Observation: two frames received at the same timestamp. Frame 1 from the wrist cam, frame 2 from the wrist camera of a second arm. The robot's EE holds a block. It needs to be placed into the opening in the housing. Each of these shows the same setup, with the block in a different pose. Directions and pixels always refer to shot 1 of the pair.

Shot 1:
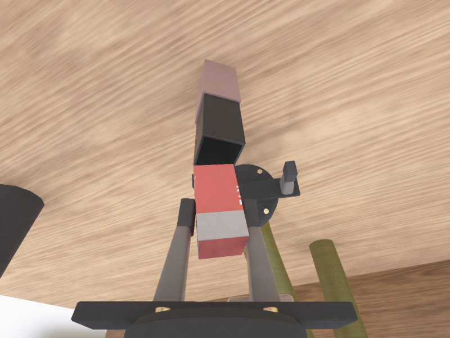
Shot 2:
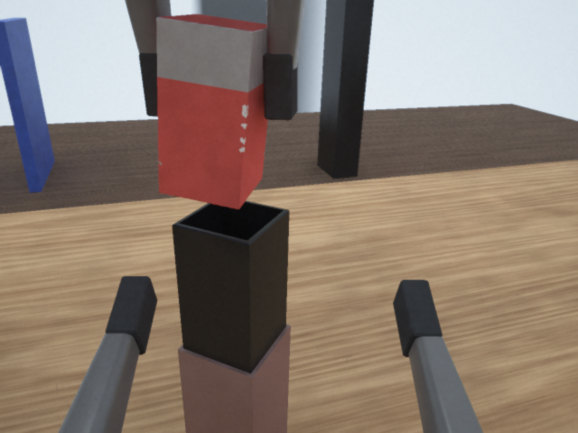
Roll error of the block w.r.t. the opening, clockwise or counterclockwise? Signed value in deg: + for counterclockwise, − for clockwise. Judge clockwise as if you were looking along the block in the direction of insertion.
13

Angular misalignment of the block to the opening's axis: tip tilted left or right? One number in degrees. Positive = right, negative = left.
-6

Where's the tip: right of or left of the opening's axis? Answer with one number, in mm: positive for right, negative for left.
-3.8

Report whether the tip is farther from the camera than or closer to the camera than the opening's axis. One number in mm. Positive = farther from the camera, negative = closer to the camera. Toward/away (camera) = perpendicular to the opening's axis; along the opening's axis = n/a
6.7

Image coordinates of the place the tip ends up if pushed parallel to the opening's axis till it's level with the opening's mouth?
[212, 162]

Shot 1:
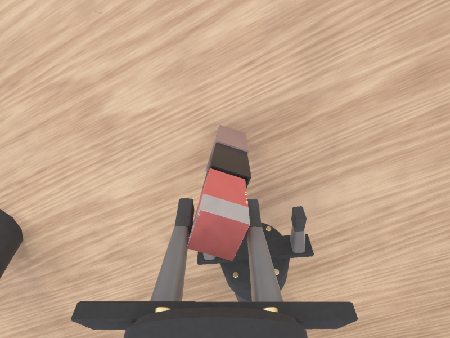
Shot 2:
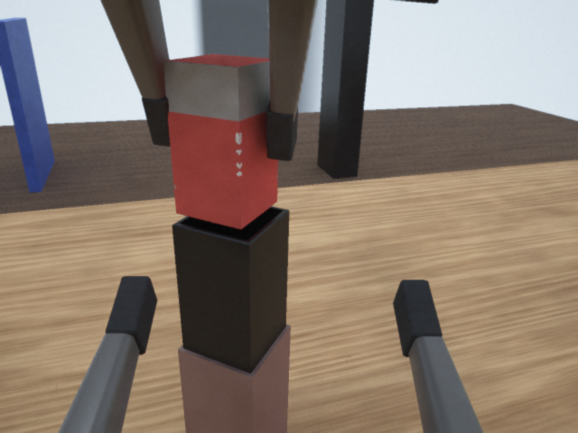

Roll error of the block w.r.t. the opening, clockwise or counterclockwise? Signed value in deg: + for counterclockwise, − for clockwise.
-1

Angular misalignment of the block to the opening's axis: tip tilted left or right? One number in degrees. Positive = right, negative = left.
0

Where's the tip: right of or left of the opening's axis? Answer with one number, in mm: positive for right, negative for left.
-1.8

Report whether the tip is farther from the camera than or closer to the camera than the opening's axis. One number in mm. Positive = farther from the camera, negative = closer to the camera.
-0.9

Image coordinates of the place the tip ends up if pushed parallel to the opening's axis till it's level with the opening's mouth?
[222, 187]

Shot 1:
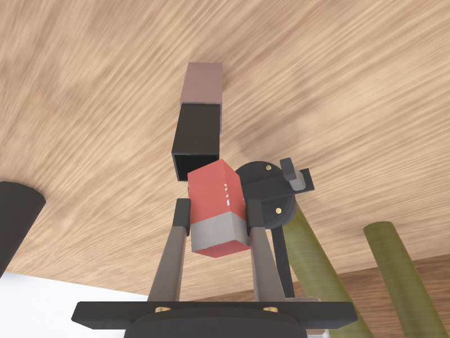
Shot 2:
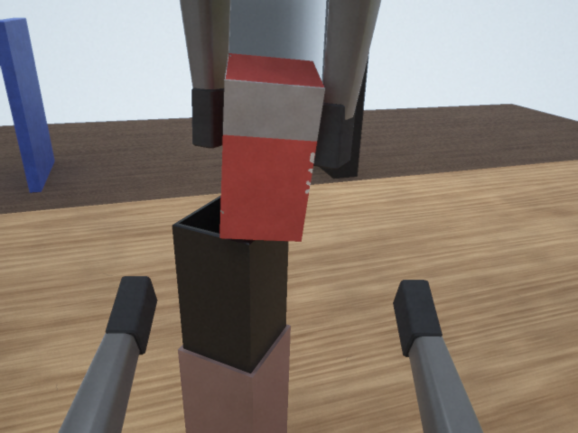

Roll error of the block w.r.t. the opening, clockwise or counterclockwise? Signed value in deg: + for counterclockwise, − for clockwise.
30

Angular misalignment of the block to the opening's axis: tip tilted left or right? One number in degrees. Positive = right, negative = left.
-8

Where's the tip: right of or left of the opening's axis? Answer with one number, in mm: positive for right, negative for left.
10.9

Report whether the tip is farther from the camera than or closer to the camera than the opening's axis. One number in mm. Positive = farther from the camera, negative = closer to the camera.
0.9

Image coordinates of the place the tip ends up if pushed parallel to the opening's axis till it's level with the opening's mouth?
[214, 171]

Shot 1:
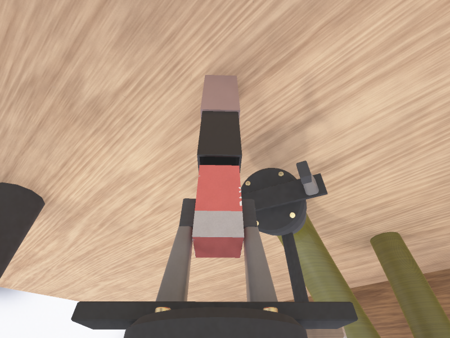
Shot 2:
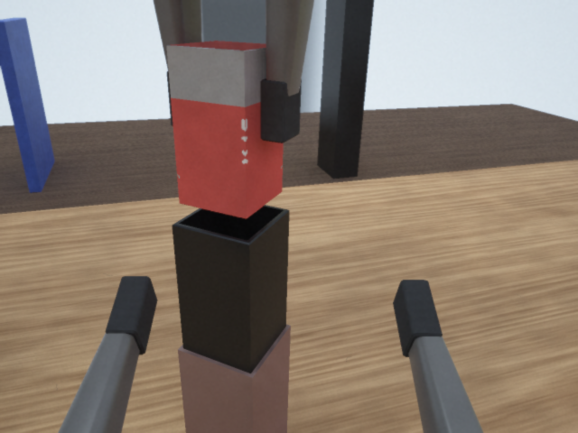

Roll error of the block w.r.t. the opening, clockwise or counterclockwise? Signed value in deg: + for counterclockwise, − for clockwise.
0

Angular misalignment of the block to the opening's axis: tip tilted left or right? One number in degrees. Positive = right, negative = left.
0

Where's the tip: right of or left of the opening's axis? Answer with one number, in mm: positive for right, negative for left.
0.0

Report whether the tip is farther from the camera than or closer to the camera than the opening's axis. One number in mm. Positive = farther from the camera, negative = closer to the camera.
0.0

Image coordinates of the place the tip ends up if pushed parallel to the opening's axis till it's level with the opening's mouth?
[219, 170]

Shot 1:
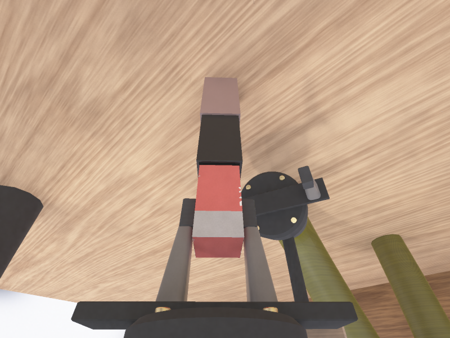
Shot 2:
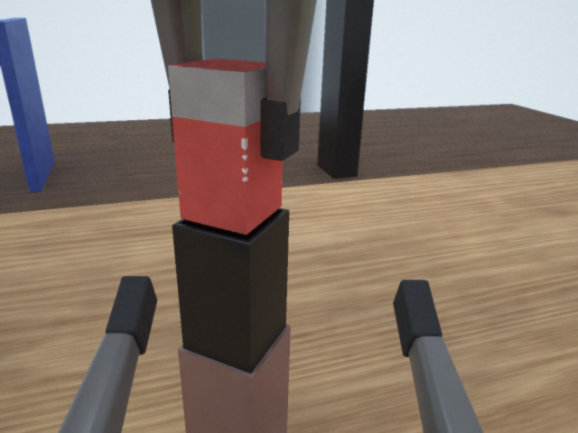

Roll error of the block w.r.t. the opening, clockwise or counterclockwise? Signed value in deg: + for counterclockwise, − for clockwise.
0

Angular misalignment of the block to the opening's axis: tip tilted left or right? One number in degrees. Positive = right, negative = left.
0

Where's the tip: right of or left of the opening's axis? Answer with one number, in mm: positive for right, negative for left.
0.0

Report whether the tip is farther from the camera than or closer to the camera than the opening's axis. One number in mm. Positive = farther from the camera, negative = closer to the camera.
0.0

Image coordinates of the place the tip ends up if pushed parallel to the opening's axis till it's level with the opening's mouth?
[219, 176]
